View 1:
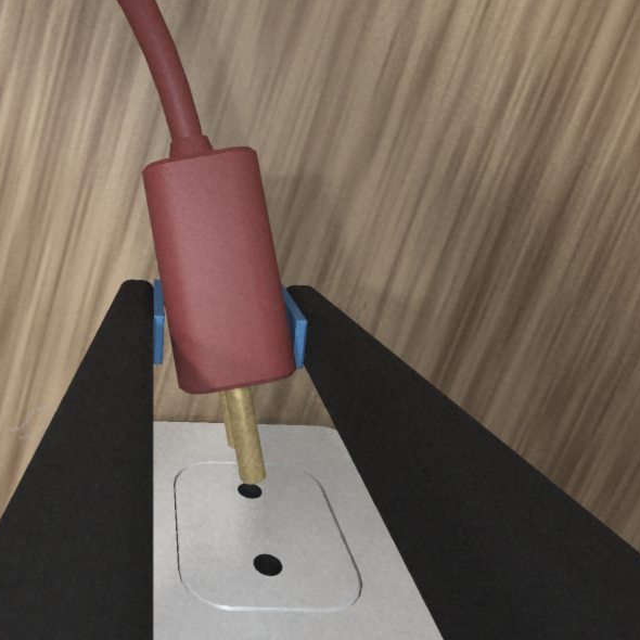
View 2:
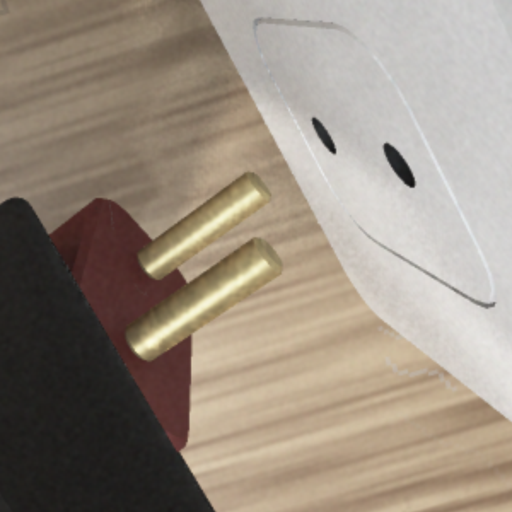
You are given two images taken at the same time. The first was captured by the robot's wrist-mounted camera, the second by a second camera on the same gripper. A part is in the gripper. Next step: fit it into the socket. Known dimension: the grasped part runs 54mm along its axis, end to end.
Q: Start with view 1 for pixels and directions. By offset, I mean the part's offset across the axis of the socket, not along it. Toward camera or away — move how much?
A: 2.5 mm toward the camera.
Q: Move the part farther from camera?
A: No
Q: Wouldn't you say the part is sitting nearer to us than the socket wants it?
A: No
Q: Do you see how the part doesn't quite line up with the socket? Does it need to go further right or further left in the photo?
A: It needs to go further right.
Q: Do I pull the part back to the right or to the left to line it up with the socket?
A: right
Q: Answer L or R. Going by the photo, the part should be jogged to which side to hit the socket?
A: R
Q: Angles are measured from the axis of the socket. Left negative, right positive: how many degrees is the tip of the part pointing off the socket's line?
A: 15°
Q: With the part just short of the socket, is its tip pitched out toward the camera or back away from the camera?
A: Out toward the camera
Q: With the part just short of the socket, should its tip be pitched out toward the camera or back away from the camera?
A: Back away from the camera
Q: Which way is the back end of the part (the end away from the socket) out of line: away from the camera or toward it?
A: Away from the camera
